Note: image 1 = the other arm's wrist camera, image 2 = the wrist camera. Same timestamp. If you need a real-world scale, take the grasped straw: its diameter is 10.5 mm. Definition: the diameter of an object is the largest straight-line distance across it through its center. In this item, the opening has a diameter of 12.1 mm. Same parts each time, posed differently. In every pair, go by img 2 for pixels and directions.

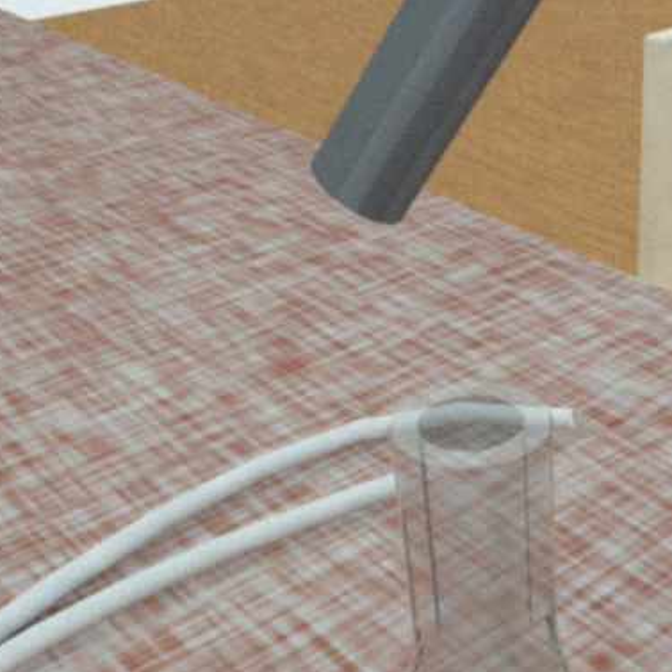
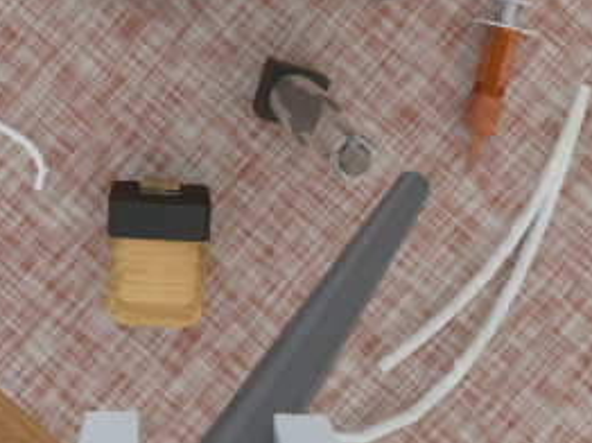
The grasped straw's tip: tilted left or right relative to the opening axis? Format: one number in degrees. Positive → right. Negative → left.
35
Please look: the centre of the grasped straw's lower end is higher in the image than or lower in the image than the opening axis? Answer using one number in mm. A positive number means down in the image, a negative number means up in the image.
0

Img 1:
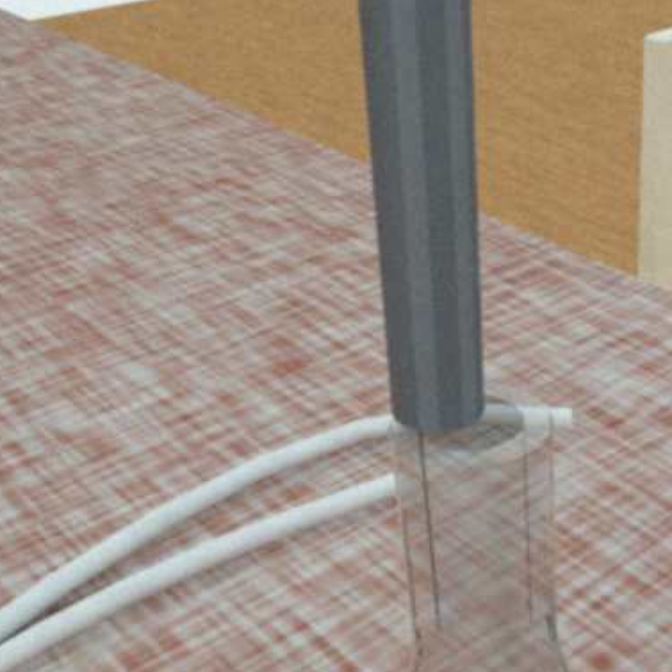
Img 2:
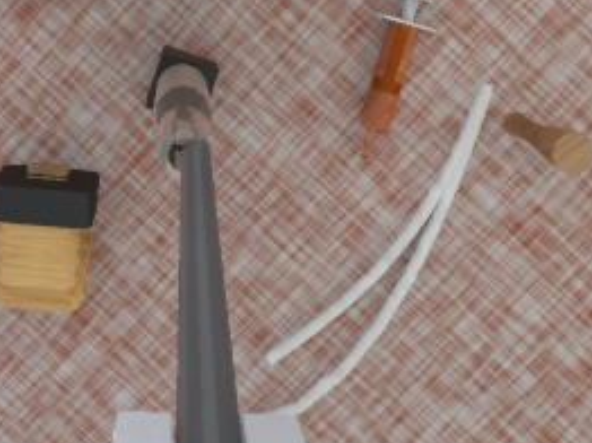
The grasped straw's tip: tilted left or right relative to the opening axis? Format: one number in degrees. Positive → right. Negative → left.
1
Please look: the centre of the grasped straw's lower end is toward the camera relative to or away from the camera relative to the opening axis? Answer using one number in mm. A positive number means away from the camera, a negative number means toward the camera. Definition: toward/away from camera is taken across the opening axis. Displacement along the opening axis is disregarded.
0

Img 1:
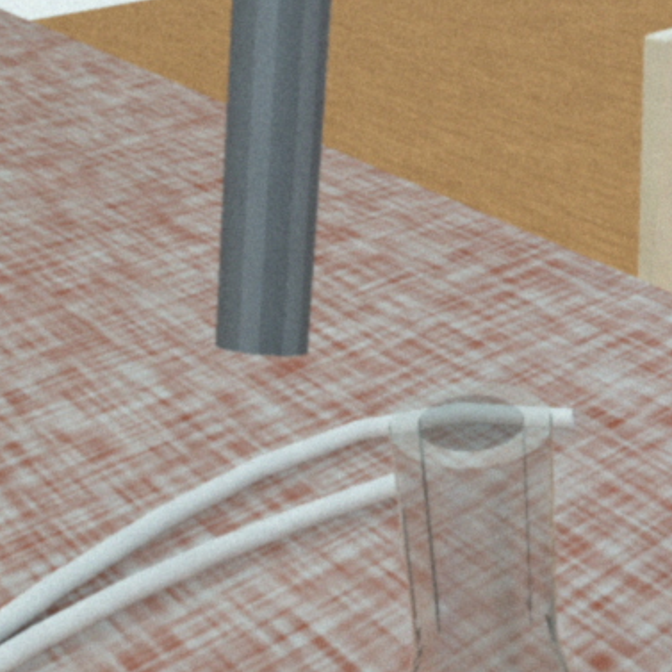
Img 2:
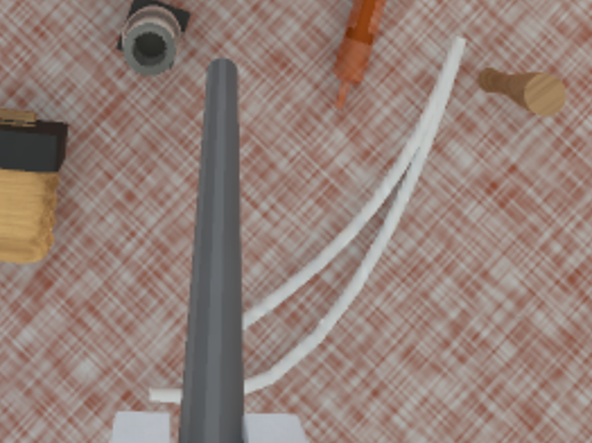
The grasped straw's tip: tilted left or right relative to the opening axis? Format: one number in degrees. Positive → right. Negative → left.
6
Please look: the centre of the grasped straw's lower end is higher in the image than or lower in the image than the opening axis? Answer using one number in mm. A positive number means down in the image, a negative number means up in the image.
7
